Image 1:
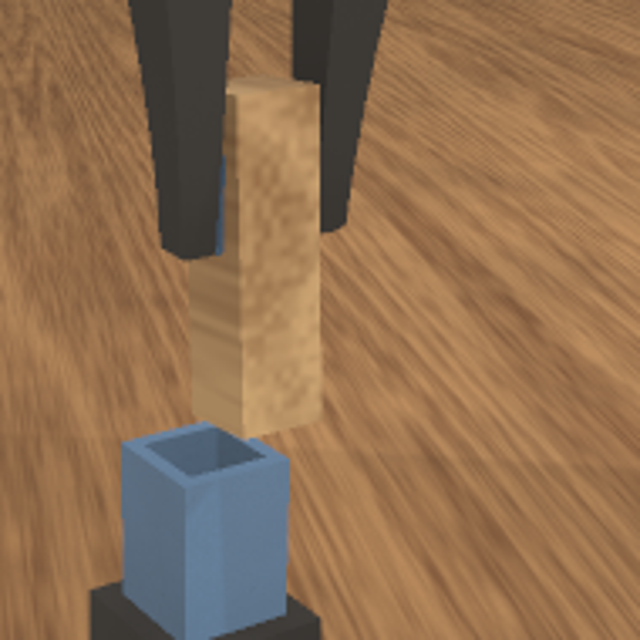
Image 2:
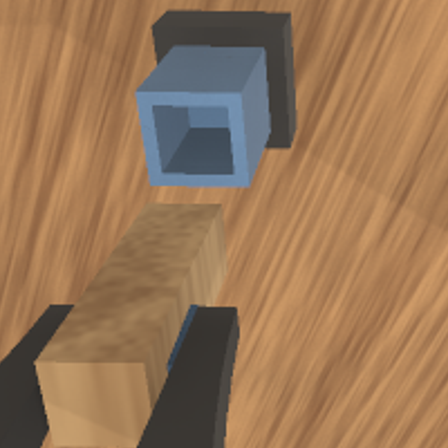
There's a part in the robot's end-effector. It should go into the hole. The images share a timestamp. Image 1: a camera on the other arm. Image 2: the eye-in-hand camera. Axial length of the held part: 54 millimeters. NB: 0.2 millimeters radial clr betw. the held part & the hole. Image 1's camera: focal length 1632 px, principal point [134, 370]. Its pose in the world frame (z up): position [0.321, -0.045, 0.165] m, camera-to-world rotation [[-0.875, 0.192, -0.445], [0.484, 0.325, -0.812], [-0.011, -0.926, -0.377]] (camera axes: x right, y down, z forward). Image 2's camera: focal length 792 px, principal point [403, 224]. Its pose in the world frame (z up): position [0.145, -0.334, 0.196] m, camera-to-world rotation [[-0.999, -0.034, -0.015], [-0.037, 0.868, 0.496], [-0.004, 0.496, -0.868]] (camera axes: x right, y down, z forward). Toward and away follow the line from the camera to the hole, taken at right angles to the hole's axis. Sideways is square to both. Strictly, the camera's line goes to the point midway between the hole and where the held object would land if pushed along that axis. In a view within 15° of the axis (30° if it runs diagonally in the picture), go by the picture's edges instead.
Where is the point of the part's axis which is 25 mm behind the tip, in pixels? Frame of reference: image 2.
[154, 300]

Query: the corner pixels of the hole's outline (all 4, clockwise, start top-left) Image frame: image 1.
[143, 444], [217, 425], [266, 457], [190, 477]

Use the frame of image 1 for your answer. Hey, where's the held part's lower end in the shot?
[256, 417]

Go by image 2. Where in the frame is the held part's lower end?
[188, 237]

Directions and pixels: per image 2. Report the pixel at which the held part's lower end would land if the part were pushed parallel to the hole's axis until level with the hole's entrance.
[201, 208]

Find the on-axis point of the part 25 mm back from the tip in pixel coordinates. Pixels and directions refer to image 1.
[253, 269]

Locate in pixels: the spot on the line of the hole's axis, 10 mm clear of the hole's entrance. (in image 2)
[182, 161]

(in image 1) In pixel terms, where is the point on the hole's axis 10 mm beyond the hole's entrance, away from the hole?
[204, 398]

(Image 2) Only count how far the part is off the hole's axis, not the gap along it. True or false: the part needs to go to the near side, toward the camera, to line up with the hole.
True

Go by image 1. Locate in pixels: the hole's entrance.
[204, 450]

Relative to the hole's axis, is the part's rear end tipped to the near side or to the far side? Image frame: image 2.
near side

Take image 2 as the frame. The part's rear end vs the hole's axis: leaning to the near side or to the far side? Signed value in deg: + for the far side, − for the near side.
-4

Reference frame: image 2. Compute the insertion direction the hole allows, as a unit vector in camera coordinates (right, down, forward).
[0.00, -0.50, 0.87]

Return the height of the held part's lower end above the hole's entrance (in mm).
12.4

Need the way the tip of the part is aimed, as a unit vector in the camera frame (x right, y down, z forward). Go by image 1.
[0.04, 0.95, 0.31]

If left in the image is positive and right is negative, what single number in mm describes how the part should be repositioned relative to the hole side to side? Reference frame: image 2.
+7.8 mm

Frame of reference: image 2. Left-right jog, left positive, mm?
7.8 mm

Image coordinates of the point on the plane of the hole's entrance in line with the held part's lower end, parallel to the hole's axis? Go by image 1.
[254, 485]

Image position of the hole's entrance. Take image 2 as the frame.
[194, 141]
